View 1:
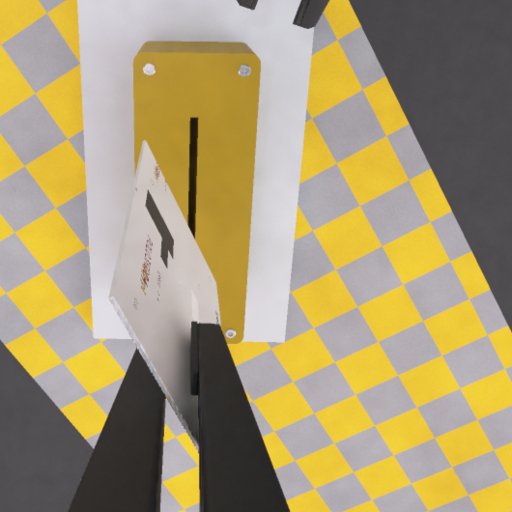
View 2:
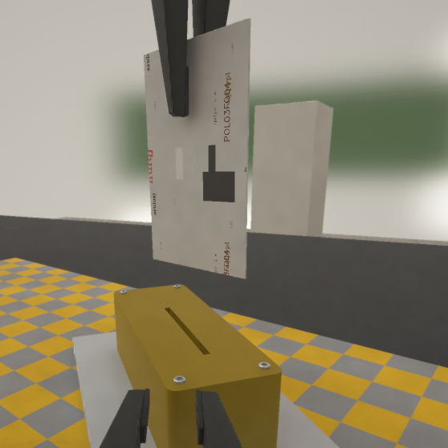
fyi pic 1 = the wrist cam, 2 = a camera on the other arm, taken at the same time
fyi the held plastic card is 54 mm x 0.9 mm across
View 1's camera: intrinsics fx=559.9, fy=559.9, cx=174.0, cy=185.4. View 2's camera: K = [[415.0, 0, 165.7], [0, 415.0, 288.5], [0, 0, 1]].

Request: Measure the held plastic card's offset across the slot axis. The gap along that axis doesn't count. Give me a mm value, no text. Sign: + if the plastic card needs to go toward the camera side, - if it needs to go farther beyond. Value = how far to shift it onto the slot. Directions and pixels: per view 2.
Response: -1.8

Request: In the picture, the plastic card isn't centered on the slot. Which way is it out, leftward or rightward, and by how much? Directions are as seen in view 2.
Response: Rightward, 4.7 mm

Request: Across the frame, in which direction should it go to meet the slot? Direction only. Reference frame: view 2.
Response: left
